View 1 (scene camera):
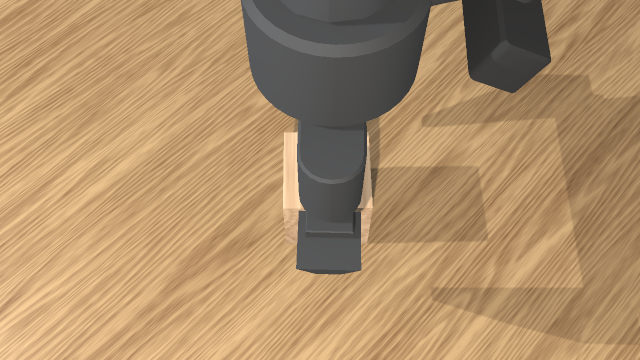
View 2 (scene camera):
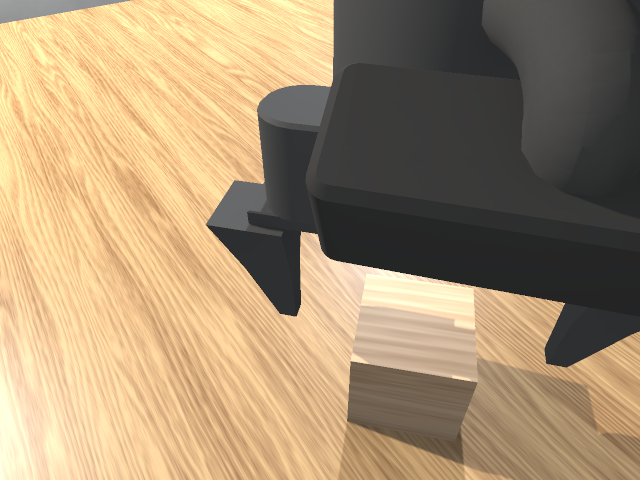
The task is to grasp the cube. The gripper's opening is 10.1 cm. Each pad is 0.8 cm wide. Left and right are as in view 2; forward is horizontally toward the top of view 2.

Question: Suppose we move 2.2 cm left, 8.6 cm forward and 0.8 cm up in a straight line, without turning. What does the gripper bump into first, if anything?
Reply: Nothing
